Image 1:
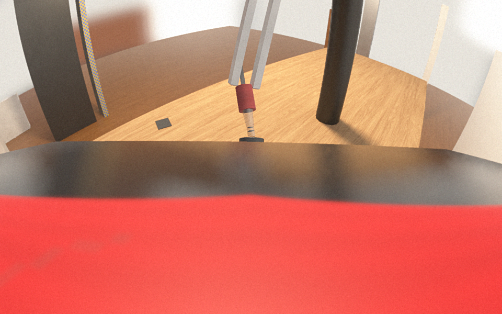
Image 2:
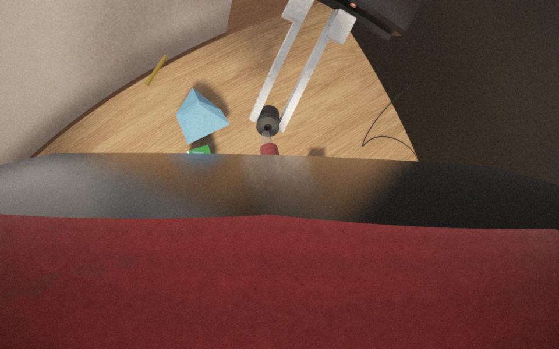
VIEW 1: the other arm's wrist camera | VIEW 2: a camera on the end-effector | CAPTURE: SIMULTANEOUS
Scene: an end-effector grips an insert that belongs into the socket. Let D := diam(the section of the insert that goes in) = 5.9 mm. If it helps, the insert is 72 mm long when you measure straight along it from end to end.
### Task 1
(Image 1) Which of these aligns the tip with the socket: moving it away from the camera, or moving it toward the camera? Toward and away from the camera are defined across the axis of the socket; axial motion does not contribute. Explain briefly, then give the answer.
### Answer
Image 1: tip at (251, 136), socket at (251, 138)
Image 2: tip at (265, 133), socket at (267, 127)
Let g be the gap along the axis, d the offset away from image 1's camera, and s the offset to the right in image 1
s ≈ 0.1 mm
In image 1 it looks 1.5 mm out along the axis: 0.99 g - 0.14 d = 1.5
In image 2 it looks 4.9 mm out along the axis: 0.51 g + 0.8 d - 0.3 s = 4.9
Solving: g = 2.2 mm, d = 4.8 mm
Answer: toward
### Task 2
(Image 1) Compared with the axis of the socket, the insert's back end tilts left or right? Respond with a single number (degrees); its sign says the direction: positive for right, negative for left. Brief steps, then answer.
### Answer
Tip at (251, 136)
50 mm back along its center line: (242, 80)
If it were straight, that would be at (252, 79)
The difference has a component of 10.3 px left
At about 1.17 px/mm, that's 10.3 / 1.17 = 8.8 mm
Its back end leans asin(8.8 / 50) = 10° that way, so its tip points right
Answer: -10
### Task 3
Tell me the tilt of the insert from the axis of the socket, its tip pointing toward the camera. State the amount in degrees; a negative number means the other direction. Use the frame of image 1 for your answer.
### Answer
0
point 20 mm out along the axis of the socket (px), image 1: (252, 114)
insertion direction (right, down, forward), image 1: [-0.02, 1.00, -0.06]
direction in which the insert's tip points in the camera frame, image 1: [0.16, 0.99, -0.06]
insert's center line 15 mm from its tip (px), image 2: (267, 143)
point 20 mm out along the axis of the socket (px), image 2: (267, 140)
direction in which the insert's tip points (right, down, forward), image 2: [-0.16, -0.71, 0.69]
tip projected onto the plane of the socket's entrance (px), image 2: (265, 131)
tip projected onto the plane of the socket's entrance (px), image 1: (251, 139)
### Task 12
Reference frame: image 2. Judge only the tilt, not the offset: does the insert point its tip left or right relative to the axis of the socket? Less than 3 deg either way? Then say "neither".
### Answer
left
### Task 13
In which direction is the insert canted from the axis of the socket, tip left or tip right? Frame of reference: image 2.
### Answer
left
